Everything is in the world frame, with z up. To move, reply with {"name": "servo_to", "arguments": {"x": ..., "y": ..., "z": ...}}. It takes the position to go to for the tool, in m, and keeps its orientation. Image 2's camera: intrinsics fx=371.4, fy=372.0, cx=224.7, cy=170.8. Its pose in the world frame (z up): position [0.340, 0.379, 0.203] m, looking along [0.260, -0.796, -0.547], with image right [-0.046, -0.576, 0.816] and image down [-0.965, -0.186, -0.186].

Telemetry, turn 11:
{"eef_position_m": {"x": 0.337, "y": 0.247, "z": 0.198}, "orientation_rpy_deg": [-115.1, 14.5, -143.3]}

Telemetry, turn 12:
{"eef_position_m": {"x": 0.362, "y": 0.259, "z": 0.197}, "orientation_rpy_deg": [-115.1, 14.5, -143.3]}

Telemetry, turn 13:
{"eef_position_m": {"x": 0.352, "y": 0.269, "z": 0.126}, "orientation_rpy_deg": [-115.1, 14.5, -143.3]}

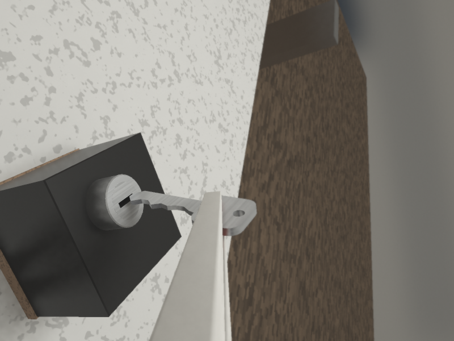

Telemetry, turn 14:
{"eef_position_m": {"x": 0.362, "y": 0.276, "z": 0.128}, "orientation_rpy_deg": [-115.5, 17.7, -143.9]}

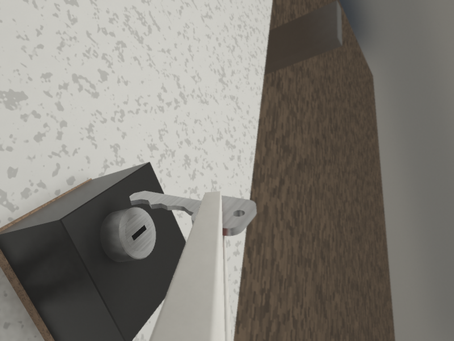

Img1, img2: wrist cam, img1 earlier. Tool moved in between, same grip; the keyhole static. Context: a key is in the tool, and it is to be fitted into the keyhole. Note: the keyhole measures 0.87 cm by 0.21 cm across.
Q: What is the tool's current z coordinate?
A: 0.128 m
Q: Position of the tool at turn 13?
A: {"x": 0.352, "y": 0.269, "z": 0.126}
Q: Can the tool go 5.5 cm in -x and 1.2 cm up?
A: {"name": "servo_to", "arguments": {"x": 0.307, "y": 0.276, "z": 0.140}}
